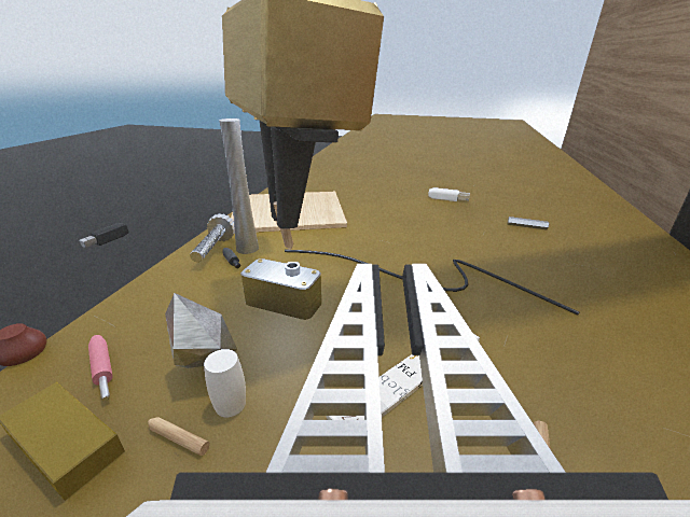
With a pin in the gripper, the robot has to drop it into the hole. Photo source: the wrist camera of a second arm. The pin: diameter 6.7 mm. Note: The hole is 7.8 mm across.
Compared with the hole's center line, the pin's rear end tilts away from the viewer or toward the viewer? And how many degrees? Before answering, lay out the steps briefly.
If it were straight, the pin would be seen about 63° from end-on
It's seen about 61° from end-on
Its rear end leans 63 - 61 = 2° toward the viewer, so its bottom points away from the viewer
So: 2° toward
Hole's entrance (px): (292, 265)
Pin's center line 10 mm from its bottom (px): (287, 237)
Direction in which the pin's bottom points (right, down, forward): [0.15, 0.84, 0.53]
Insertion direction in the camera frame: [-0.01, 0.88, 0.48]
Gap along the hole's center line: 13.5 mm
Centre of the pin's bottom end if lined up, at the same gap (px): (291, 249)
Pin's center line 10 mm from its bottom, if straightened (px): (289, 237)
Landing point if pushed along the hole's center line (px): (291, 265)
